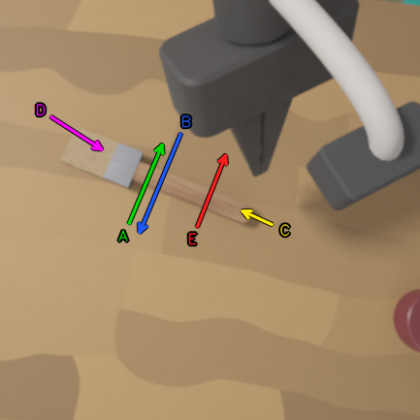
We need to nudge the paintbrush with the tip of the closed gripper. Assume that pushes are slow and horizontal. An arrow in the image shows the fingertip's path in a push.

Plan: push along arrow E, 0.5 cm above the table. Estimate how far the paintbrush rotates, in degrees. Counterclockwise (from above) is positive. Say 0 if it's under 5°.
32
